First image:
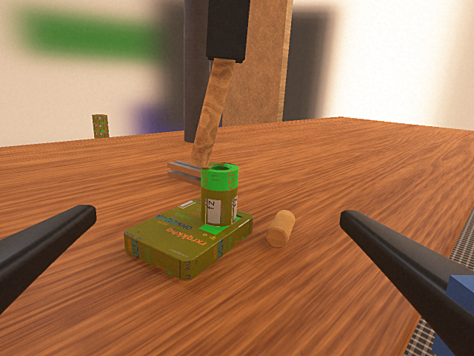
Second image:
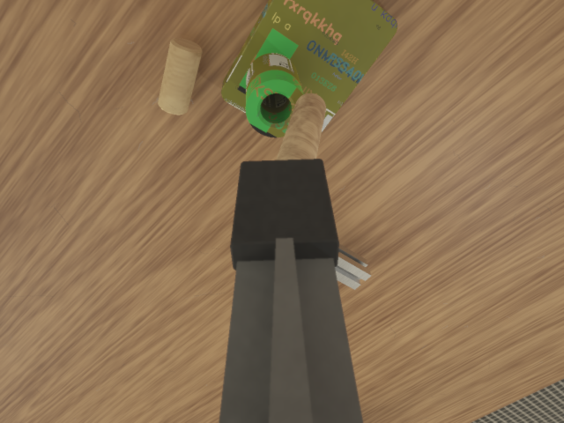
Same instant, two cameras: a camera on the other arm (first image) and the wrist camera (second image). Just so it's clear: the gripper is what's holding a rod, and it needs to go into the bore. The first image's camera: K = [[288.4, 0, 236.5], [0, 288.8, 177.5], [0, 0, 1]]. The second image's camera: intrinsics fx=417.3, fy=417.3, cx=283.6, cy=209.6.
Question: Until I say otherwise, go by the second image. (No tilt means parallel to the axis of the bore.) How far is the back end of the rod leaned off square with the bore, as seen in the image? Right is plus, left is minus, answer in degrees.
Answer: -13.0°
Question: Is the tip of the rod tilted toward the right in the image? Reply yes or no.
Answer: yes
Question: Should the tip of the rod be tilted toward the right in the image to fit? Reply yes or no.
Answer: no
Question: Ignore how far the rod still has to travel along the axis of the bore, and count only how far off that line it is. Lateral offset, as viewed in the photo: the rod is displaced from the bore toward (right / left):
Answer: Right
